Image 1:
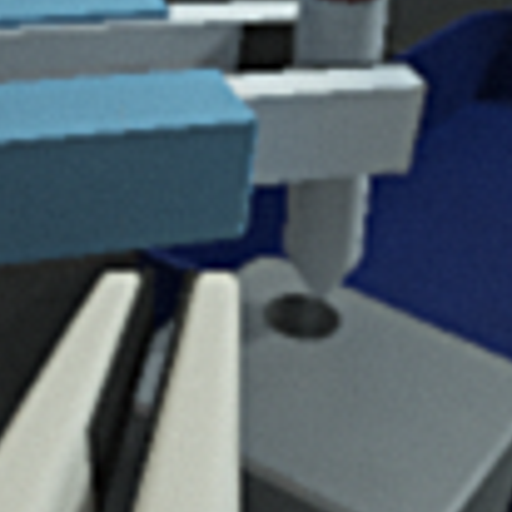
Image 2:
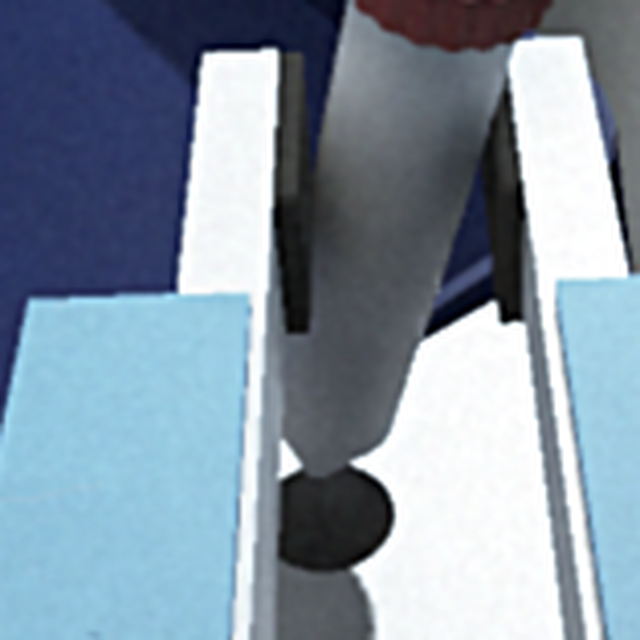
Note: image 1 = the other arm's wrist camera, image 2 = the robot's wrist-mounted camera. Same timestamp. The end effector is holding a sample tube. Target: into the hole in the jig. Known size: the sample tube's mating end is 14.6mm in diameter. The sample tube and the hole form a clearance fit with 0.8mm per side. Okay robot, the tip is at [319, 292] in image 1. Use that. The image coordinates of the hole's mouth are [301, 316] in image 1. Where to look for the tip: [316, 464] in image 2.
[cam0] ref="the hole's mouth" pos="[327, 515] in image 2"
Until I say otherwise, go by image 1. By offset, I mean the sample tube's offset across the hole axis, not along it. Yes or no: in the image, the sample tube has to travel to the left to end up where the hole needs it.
Yes
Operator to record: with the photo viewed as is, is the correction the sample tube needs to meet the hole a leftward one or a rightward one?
Leftward
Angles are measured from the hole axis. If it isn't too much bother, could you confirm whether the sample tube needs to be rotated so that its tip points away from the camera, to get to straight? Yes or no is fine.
No
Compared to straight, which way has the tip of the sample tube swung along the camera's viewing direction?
Away from the camera
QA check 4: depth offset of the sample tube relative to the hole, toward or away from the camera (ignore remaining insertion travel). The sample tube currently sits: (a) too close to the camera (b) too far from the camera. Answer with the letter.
b
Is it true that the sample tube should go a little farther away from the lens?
No
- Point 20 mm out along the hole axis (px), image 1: [315, 234]
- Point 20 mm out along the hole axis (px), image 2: [316, 397]
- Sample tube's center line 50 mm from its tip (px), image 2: [386, 198]
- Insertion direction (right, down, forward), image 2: [0.05, 0.79, 0.61]
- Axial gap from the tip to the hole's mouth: 0.48 cm
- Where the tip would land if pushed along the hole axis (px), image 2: [319, 491]
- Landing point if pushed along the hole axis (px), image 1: [316, 311]
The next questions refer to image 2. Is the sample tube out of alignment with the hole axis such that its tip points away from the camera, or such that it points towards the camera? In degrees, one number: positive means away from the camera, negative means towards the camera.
12
